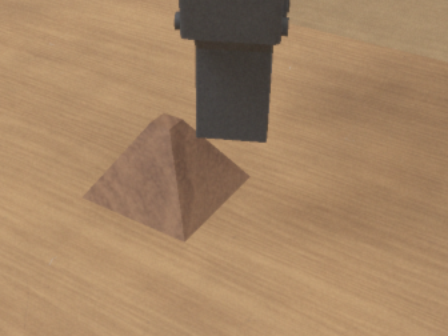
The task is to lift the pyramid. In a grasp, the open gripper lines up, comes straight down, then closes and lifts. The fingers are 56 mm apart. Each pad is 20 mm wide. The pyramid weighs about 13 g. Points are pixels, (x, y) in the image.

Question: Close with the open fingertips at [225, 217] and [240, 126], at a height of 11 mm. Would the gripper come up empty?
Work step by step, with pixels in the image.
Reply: Way in: clear.
The fingers overlap it by 7 mm from their tips.
They meet a corner or a slope.
That's too steep for friction to hold.
Answer: Yes.
